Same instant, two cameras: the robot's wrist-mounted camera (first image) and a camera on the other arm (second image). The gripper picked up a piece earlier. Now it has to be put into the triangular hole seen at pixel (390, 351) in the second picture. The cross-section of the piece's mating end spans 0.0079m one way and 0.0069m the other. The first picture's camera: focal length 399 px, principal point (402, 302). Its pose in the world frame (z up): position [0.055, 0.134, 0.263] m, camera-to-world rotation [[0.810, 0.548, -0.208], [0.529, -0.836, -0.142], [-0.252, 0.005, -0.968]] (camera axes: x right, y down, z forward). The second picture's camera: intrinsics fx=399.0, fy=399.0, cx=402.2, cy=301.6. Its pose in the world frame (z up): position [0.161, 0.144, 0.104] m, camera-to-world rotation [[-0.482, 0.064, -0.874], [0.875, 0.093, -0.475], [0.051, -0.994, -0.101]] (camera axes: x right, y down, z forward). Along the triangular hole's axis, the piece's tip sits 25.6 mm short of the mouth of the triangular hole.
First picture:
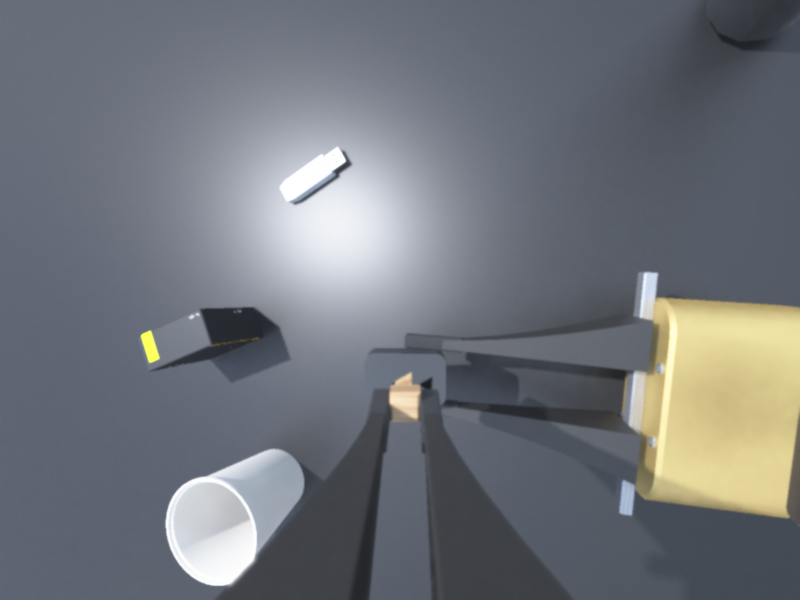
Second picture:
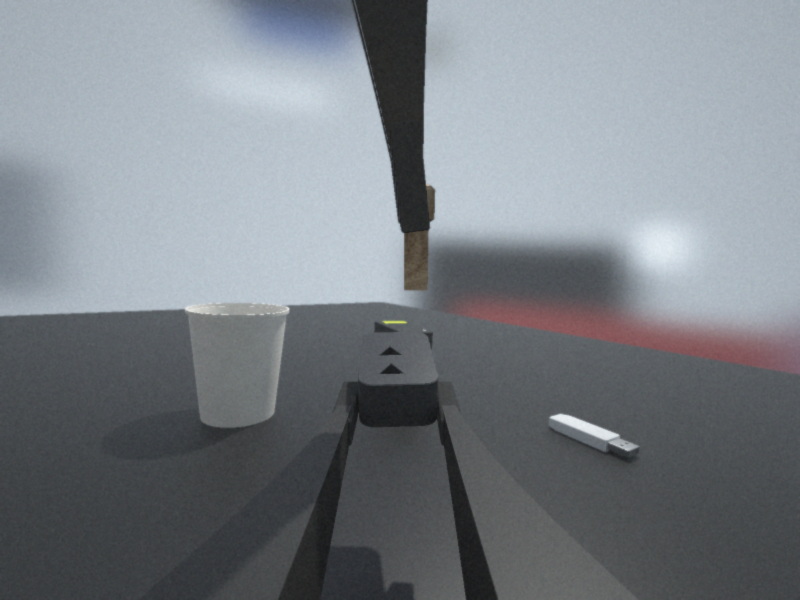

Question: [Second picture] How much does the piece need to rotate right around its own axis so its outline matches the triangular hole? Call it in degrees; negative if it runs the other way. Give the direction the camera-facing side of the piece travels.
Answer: 0
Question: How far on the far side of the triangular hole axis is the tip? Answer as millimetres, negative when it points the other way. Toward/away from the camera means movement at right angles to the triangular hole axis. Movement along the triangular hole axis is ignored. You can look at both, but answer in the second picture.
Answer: -2.5
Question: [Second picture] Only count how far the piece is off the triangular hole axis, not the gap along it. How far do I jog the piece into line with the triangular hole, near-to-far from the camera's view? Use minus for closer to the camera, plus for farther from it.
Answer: +2.5 mm
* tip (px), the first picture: (406, 381)
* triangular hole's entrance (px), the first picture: (400, 384)
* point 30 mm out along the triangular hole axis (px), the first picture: (398, 404)
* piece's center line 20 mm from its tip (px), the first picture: (405, 395)
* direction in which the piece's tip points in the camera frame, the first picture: [0.02, -0.07, 1.00]
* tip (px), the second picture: (415, 288)
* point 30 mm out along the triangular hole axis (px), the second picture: (389, 273)
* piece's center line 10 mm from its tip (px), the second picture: (415, 259)
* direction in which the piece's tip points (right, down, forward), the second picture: [0.00, 0.94, 0.33]
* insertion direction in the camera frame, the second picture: [-0.01, 0.94, 0.33]
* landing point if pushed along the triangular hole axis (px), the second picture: (414, 355)
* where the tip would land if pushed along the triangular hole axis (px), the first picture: (406, 367)
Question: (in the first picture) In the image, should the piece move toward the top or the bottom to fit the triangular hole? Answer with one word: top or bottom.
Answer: bottom
